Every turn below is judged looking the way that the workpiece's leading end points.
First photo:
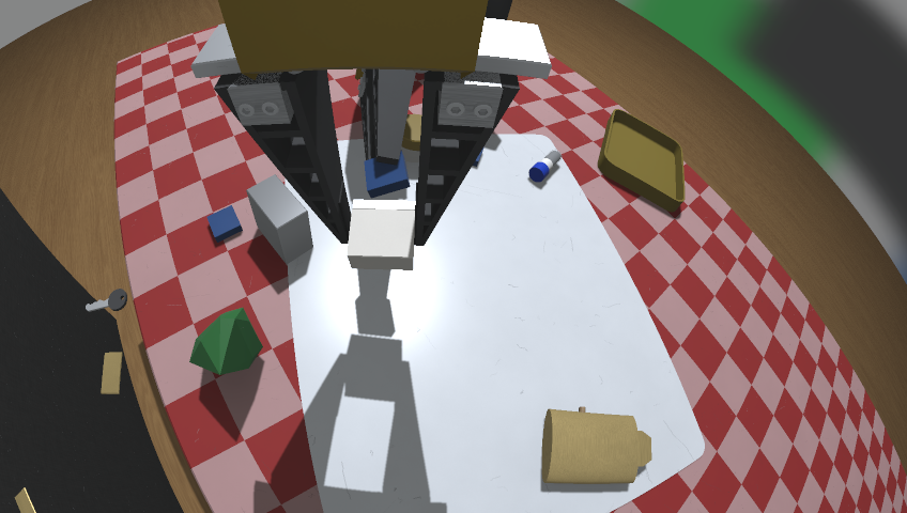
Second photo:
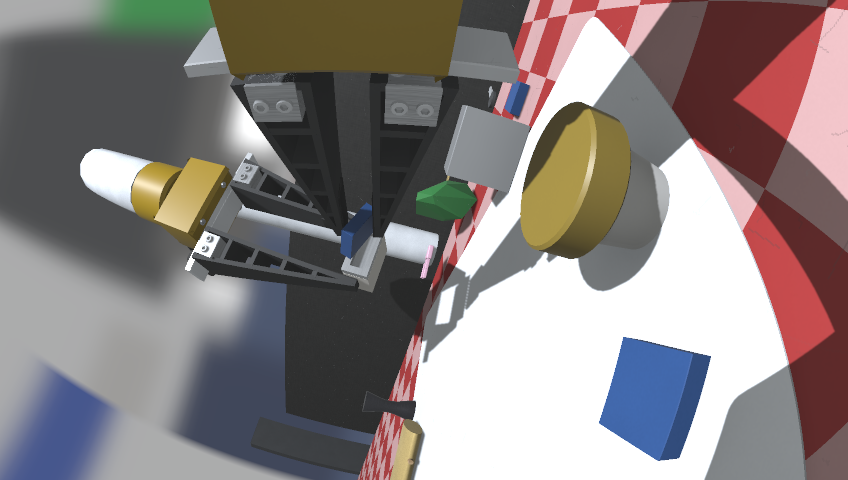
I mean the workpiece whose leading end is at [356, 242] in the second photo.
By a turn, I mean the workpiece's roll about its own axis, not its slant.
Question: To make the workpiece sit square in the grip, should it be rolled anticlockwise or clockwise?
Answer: Anticlockwise
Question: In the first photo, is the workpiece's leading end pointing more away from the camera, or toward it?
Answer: Toward
